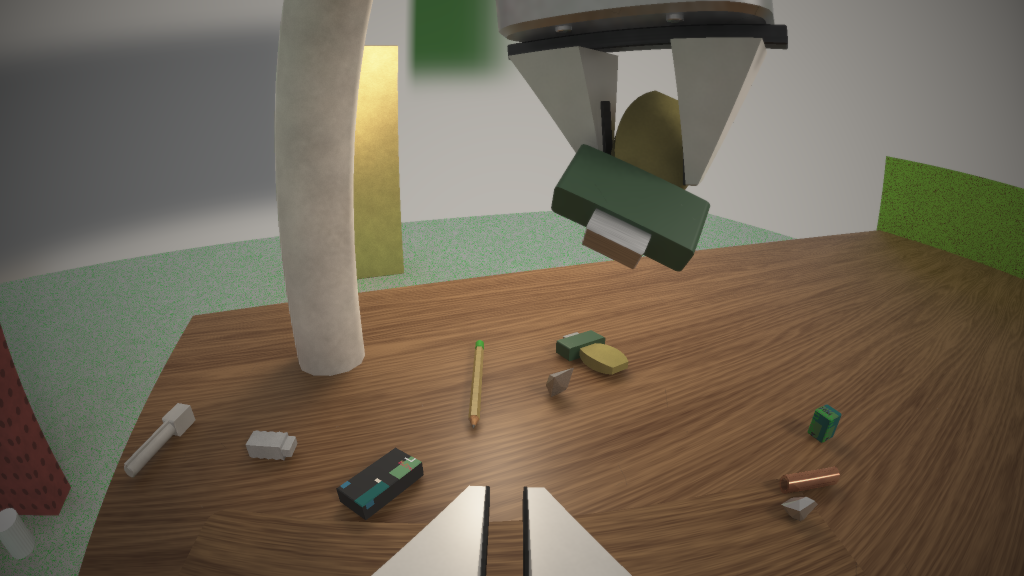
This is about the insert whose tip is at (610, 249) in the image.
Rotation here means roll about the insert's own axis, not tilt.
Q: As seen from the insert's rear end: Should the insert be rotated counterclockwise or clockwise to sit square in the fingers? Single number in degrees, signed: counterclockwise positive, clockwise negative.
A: -27

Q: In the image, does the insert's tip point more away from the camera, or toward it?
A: toward

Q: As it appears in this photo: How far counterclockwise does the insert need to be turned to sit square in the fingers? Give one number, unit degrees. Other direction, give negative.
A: 27
